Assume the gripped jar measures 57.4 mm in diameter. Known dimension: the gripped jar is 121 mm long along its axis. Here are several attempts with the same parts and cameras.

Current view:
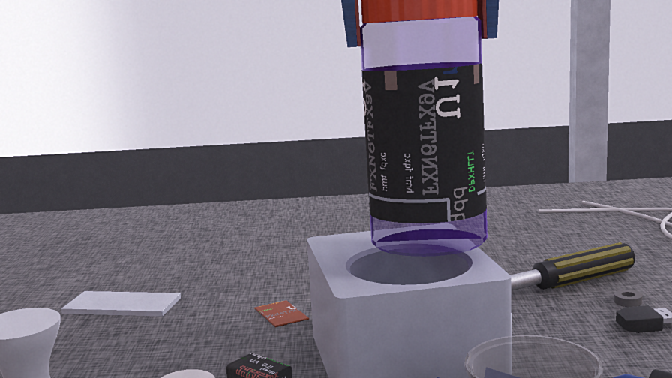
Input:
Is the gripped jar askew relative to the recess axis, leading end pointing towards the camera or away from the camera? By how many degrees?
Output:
3° towards

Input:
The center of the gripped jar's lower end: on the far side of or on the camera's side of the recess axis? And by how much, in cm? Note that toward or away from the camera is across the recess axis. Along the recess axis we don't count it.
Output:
0.69 cm to the far side

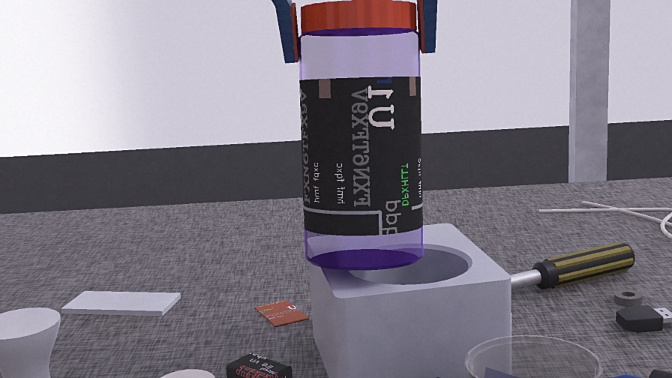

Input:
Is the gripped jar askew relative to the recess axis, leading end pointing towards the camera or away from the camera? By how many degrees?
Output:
7° towards

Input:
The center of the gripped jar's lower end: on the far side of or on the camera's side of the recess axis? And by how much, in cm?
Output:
0.73 cm to the camera's side

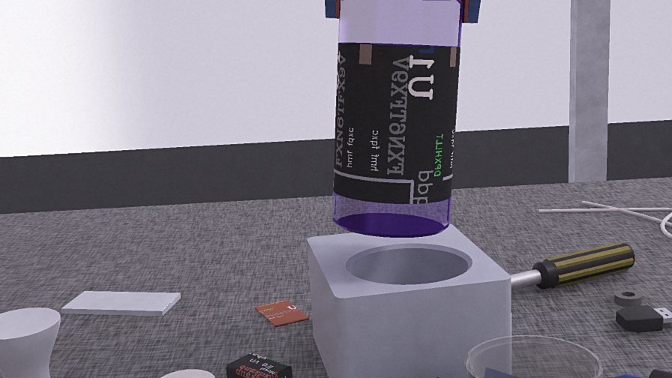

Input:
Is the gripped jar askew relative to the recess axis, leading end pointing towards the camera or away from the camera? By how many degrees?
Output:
3° towards

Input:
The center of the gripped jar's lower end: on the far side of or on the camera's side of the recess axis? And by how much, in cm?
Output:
0.06 cm to the far side

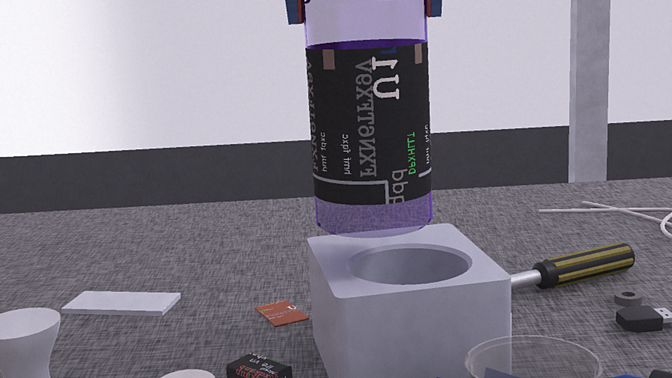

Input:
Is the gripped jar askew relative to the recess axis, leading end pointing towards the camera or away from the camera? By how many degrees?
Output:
0°

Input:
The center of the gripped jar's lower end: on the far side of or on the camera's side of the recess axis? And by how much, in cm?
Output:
0.33 cm to the far side

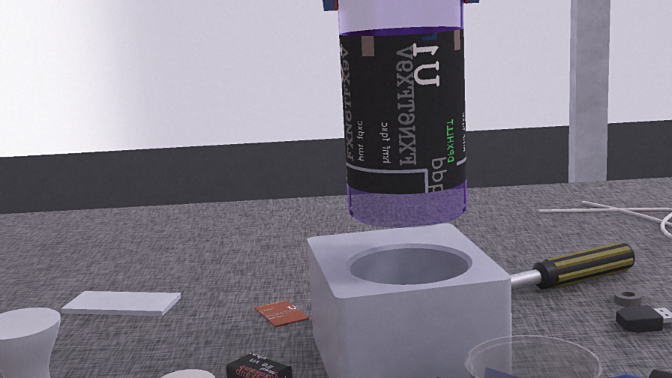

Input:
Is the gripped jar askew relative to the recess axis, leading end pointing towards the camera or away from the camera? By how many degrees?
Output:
0°

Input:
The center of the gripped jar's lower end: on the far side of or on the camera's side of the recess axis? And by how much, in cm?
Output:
0.01 cm to the far side

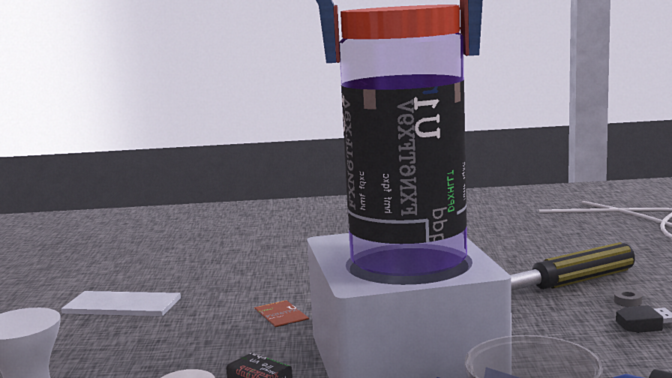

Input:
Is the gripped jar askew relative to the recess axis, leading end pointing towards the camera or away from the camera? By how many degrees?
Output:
0°

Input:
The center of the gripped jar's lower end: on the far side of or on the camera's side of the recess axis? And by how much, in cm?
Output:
0.00 cm

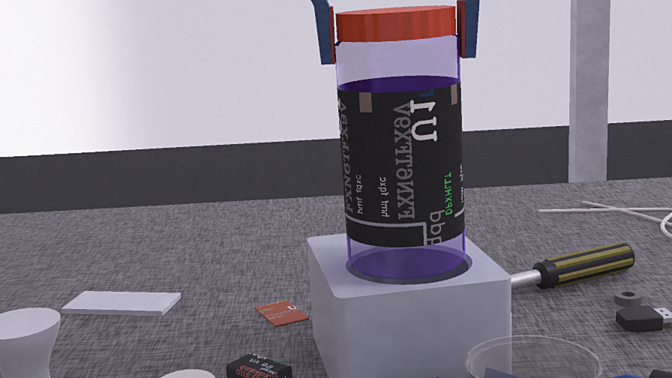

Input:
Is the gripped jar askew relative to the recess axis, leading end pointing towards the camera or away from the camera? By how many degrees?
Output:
1° away

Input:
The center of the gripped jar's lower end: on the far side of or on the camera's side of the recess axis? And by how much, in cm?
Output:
0.25 cm to the camera's side

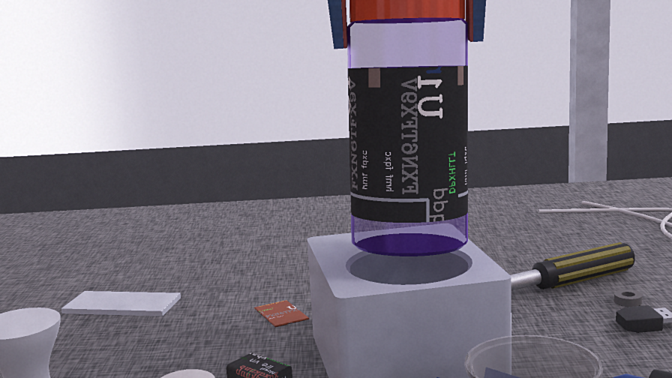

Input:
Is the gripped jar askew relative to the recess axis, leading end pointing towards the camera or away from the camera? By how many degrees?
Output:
5° towards

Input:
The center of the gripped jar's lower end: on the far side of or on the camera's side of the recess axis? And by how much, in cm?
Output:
0.34 cm to the far side
